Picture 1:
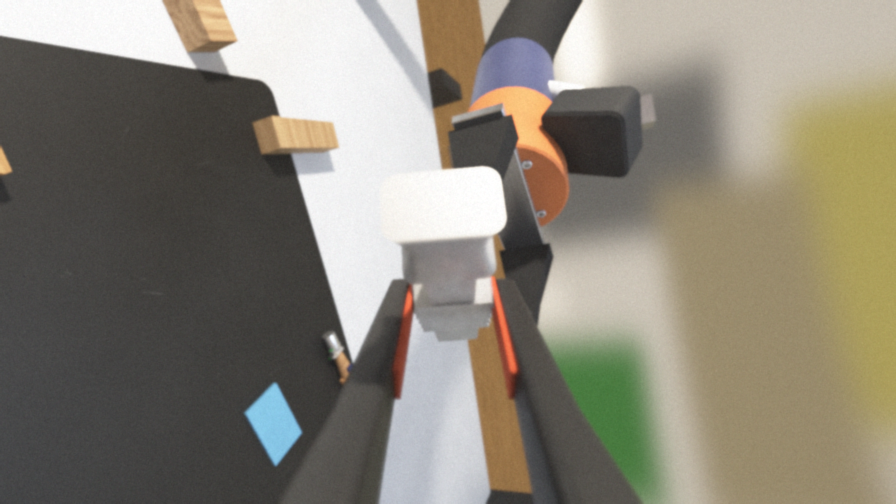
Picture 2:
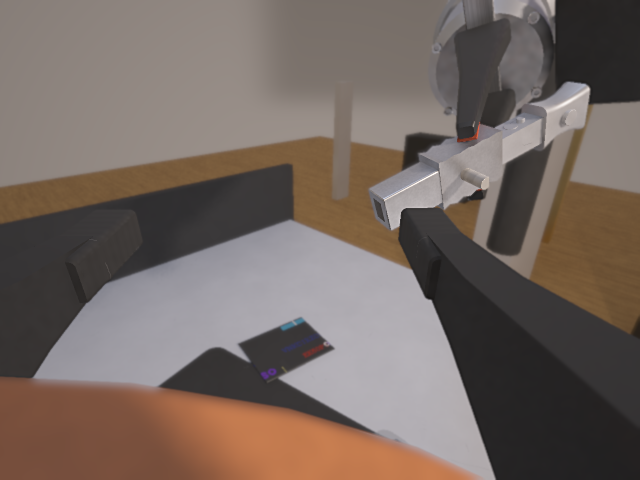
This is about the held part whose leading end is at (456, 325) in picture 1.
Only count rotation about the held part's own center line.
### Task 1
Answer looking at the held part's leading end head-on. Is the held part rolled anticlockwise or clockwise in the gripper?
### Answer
clockwise
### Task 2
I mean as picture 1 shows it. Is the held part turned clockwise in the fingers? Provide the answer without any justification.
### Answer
no
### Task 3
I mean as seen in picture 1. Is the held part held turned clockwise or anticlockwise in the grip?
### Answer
anticlockwise
